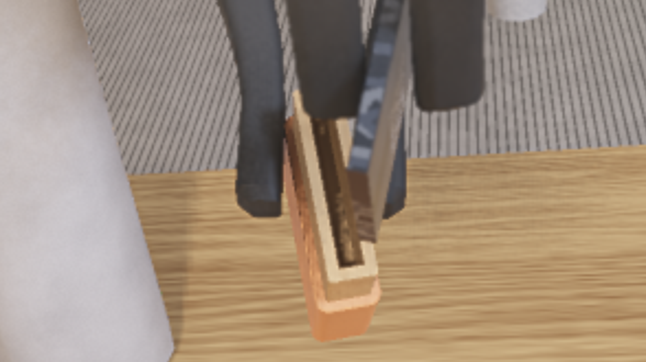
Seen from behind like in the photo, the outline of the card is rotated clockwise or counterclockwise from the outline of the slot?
clockwise
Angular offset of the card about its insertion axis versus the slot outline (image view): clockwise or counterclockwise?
clockwise
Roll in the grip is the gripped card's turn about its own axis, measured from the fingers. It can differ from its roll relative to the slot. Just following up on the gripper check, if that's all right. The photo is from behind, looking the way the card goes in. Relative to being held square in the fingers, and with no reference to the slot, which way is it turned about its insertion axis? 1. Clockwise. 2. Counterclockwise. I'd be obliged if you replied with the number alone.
1
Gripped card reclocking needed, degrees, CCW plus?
+16°
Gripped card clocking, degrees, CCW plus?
-16°
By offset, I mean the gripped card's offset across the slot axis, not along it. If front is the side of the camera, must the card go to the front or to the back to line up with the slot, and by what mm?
To the back, 2.2 mm.
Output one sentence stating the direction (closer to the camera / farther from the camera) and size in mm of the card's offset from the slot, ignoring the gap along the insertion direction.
The card is 2.2 mm closer to the camera.
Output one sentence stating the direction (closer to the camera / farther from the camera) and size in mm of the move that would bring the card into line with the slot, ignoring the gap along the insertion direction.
Move it 2.2 mm farther from the camera.
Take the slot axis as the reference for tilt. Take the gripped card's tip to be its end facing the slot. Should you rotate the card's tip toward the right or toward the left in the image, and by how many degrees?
Toward the left, 5°
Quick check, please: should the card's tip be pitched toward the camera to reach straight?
Yes
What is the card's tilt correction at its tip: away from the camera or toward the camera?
The tip needs 4° toward the camera.
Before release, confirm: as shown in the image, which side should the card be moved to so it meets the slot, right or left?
Left
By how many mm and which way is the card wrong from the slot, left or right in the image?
6.0 mm right
